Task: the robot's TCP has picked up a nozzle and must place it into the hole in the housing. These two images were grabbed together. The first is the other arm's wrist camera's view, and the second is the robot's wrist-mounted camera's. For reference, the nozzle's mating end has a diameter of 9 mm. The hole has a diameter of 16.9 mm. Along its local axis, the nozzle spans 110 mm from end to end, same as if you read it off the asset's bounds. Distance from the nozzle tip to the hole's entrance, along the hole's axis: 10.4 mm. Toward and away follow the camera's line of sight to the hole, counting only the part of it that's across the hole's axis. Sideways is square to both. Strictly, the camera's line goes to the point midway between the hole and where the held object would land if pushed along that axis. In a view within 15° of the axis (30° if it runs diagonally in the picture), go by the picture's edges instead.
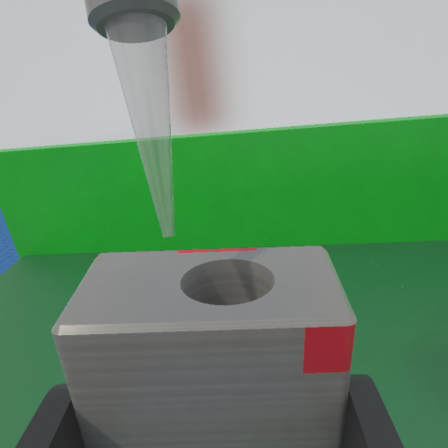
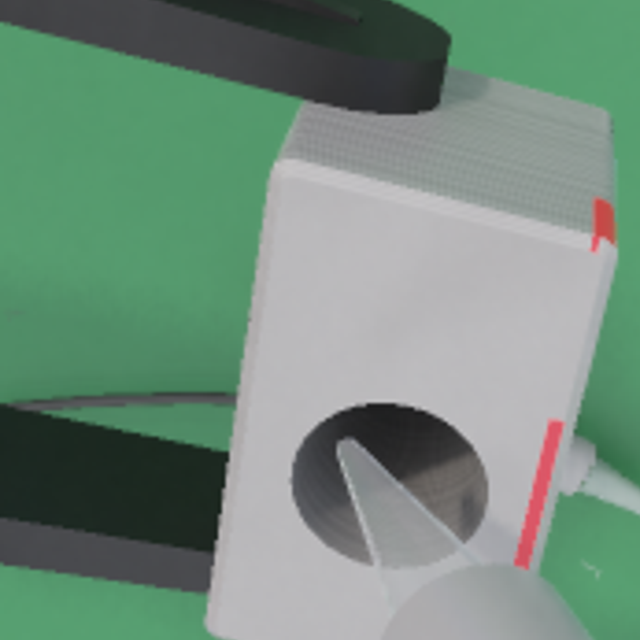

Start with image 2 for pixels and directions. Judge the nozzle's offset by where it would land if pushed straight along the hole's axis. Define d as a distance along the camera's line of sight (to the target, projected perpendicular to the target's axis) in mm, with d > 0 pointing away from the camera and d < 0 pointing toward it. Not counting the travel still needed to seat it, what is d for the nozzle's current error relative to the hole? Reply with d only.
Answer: -8.7
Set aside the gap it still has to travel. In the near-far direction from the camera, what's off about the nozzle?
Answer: It's too near the camera.
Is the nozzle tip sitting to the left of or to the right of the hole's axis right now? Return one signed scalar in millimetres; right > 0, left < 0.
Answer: -4.1
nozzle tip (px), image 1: [169, 236]
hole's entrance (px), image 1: [227, 280]
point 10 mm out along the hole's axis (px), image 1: [224, 227]
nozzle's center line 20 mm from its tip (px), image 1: [148, 105]
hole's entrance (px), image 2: [391, 488]
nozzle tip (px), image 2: [347, 448]
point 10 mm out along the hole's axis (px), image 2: [379, 546]
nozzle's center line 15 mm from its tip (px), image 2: [402, 534]
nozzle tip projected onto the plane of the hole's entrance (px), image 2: [361, 391]
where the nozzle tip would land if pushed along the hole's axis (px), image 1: [175, 292]
